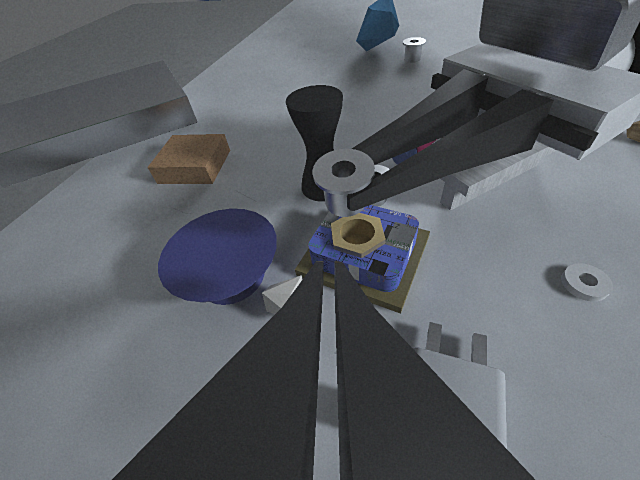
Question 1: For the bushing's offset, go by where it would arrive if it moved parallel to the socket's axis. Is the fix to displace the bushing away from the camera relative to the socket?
Yes

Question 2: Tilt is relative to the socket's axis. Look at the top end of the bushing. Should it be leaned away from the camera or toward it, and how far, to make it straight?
Away from the camera, 6 degrees

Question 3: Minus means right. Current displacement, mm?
5.7 mm
